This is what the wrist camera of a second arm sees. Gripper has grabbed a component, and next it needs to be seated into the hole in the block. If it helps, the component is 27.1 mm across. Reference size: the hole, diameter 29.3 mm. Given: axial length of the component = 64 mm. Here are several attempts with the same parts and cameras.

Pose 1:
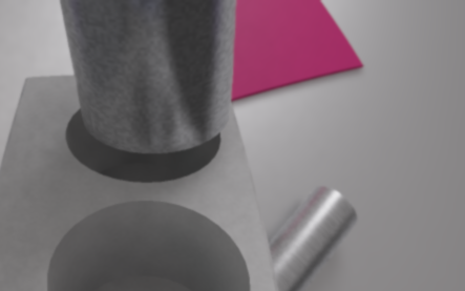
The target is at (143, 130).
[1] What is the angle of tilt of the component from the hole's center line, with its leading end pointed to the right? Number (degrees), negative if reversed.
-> +5.3

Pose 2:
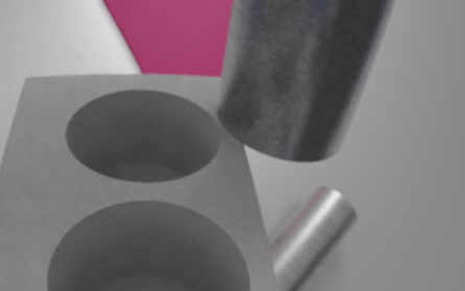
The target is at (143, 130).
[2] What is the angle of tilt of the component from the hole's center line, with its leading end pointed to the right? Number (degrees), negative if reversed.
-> 0.0
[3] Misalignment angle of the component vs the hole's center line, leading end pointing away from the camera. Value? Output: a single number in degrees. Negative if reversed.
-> 0.0

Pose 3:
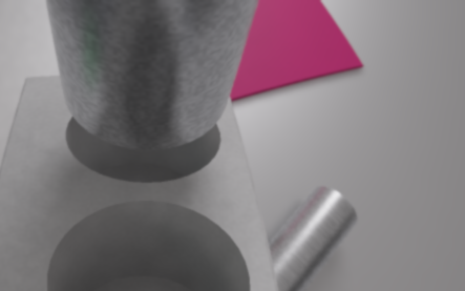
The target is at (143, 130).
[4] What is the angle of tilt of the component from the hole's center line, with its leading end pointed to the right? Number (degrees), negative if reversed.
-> -0.8
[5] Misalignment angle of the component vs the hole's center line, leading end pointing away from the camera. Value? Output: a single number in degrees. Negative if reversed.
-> +18.9

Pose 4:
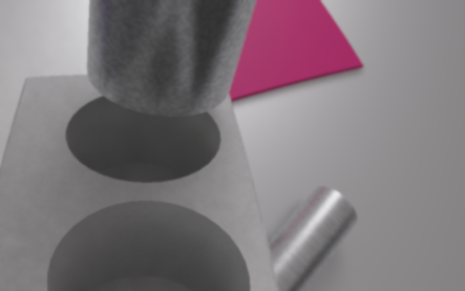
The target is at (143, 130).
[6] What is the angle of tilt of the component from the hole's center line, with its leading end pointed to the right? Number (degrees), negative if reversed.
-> -4.9
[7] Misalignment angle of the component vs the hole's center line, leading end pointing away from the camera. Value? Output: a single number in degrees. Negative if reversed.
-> +4.3

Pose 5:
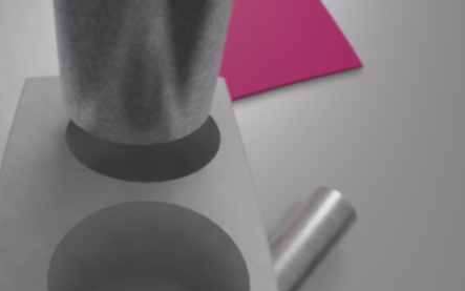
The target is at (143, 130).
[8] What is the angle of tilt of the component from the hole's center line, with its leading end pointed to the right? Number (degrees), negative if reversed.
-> -1.7
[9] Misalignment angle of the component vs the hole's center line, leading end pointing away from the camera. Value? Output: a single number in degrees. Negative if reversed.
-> +6.3

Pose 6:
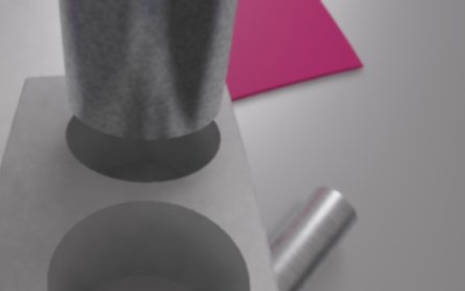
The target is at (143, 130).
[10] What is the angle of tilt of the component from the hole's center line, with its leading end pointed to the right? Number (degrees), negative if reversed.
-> 0.0
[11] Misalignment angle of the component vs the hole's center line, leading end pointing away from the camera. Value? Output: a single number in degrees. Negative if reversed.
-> 0.0

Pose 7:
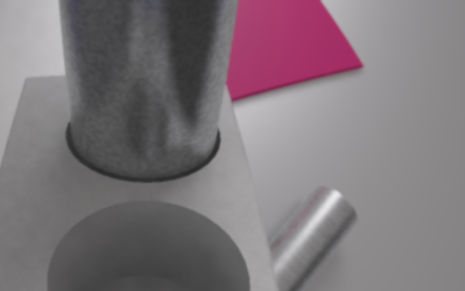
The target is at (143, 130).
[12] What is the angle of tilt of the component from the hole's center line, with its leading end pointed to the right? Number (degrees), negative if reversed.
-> +0.1
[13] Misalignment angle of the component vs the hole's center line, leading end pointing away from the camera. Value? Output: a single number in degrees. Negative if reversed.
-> +0.1

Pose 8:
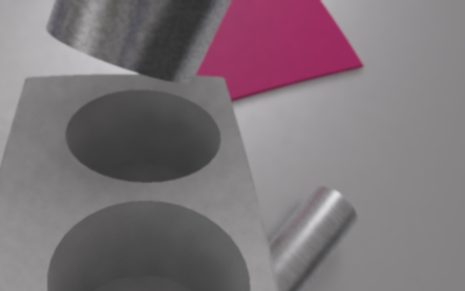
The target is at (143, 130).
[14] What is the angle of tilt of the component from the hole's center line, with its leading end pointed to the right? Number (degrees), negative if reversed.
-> -20.4
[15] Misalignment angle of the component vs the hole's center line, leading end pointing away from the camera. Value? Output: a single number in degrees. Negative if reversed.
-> -15.8
